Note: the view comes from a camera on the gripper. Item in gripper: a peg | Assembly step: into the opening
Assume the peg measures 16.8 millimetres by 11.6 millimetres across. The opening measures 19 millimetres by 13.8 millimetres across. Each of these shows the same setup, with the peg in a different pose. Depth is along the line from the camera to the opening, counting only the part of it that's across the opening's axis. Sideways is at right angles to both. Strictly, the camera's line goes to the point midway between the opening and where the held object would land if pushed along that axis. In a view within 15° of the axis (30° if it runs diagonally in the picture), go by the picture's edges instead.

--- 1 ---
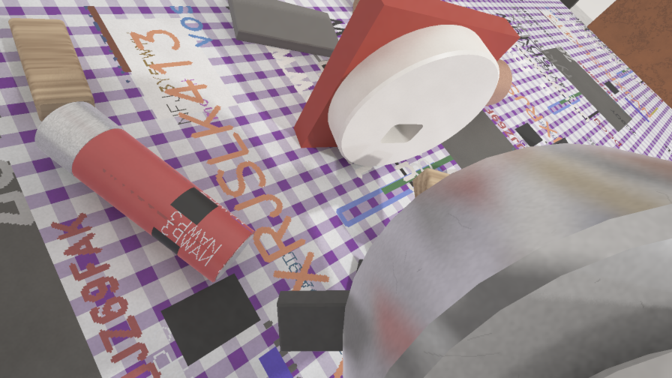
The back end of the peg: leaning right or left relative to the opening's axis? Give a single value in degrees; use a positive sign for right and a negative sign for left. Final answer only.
-14.8
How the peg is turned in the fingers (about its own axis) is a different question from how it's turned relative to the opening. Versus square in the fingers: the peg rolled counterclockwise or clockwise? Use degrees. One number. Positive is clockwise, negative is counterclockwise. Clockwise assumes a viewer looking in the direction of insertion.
25.8
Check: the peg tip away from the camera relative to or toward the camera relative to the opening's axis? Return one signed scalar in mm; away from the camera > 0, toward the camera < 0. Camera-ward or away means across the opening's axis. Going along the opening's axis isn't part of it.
4
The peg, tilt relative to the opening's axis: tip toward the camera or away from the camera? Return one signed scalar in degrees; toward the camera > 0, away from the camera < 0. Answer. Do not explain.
-14.7
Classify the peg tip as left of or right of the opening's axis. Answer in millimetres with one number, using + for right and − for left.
4

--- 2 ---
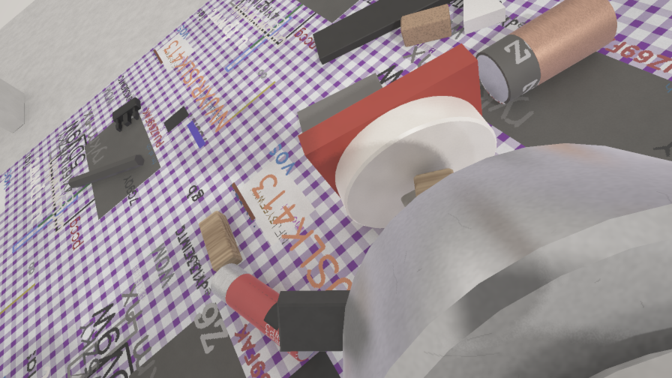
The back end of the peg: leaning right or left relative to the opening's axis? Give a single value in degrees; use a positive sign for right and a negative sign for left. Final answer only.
-18.1
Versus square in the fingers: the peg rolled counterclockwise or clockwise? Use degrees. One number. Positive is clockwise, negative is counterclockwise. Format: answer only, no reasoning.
-21.8
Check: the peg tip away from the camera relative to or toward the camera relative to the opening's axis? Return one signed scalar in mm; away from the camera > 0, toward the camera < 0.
-15
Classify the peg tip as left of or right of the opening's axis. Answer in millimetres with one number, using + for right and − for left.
9

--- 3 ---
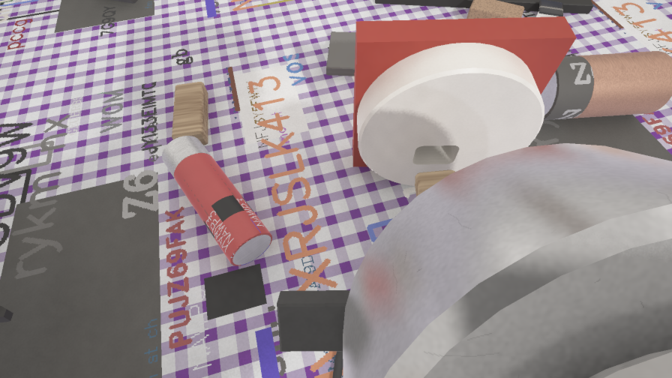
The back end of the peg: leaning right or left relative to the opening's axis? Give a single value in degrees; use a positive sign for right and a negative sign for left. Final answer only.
0.0
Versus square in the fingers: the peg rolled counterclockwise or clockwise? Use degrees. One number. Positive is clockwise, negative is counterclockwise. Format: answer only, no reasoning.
-8.1
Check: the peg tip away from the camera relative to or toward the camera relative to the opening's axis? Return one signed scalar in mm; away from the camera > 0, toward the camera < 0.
2
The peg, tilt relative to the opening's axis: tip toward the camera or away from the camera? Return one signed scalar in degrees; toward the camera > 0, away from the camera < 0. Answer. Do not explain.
0.0
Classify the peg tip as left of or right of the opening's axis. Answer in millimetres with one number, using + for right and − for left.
-2

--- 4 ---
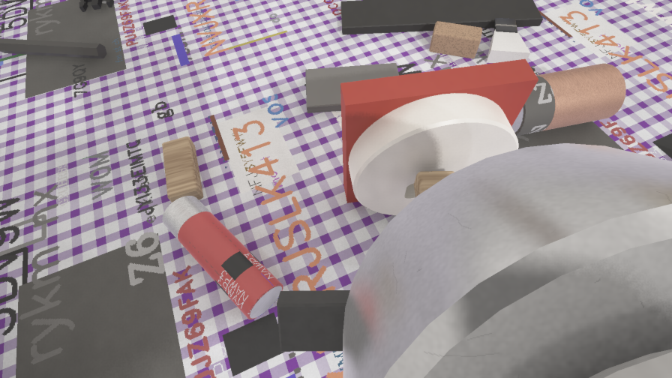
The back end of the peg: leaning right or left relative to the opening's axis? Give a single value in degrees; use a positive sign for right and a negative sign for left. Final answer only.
-7.7
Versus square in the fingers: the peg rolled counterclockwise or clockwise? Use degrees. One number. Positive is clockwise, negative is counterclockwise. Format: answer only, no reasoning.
0.0
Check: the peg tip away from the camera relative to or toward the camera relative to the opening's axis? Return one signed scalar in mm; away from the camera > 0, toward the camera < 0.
-14
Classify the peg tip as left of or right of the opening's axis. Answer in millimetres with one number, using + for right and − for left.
6

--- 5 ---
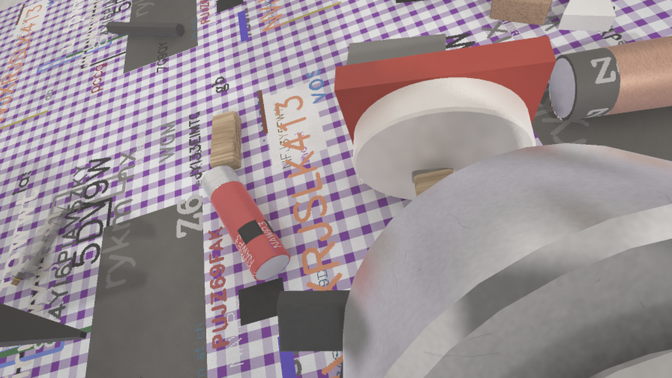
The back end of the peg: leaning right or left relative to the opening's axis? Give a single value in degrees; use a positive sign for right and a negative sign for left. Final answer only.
4.2
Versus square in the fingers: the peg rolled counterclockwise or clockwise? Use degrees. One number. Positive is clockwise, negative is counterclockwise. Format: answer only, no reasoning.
-19.1
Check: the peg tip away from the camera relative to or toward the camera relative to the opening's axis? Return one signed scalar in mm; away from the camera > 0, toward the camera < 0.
-6
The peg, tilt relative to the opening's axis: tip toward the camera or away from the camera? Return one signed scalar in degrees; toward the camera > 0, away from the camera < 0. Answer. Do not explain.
-3.6
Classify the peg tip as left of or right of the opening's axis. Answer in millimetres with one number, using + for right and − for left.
1

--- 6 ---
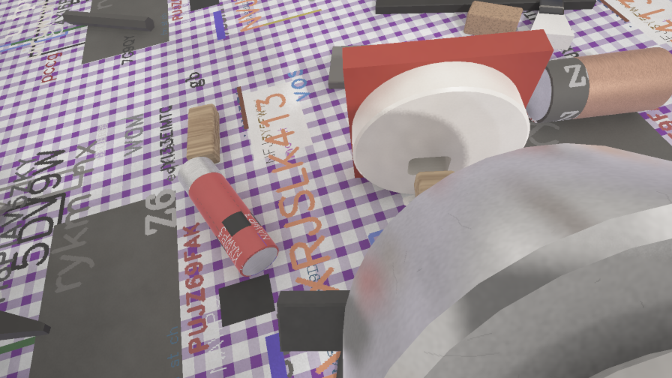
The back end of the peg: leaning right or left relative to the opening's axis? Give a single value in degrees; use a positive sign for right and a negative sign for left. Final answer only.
0.3
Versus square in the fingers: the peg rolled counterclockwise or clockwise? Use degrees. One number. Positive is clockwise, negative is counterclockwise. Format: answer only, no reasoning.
-2.0
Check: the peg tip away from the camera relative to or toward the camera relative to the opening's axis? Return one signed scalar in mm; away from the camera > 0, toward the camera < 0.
-5
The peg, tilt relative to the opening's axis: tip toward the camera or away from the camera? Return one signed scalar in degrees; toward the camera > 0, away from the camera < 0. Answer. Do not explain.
-0.1
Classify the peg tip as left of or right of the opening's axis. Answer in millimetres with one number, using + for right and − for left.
1

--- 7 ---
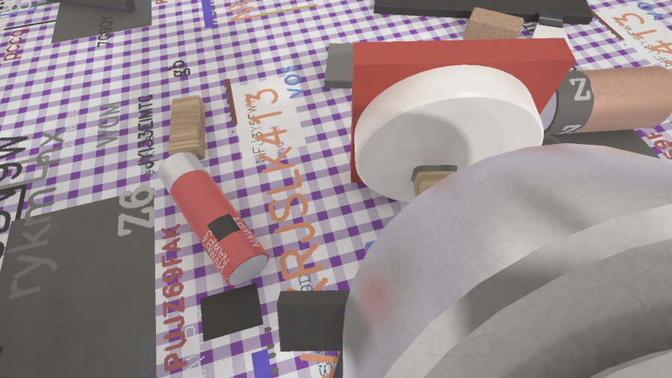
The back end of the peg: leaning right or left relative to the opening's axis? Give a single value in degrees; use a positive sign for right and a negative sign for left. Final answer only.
0.0
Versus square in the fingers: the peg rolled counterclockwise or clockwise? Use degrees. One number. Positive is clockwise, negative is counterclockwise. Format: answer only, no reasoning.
0.0
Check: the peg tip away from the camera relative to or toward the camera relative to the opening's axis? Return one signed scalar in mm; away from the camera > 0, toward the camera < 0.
0
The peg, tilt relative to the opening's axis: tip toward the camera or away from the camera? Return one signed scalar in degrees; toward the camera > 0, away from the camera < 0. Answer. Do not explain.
0.0
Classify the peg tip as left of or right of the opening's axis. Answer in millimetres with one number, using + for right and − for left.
0
